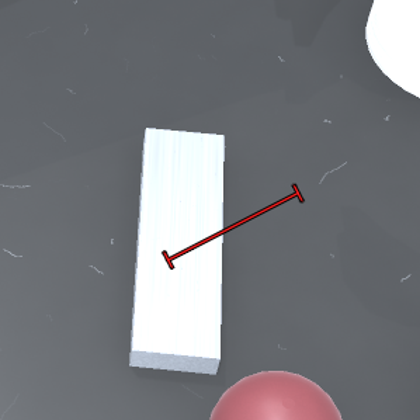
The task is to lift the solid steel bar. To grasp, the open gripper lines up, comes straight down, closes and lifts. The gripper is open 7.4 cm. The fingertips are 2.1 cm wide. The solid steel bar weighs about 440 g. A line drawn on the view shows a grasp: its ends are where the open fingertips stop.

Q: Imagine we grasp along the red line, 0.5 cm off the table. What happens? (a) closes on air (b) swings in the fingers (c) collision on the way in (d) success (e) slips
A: c
